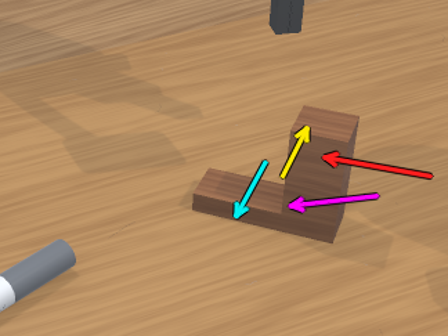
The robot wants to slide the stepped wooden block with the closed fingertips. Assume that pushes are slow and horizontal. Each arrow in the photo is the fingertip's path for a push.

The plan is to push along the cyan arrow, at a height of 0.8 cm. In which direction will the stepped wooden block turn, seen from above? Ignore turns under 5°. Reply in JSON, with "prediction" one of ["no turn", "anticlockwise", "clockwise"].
{"prediction": "anticlockwise"}

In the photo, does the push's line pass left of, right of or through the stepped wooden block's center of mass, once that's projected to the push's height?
Left of it

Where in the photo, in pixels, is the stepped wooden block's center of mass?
[299, 181]

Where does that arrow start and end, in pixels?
From [265, 162] to [236, 215]
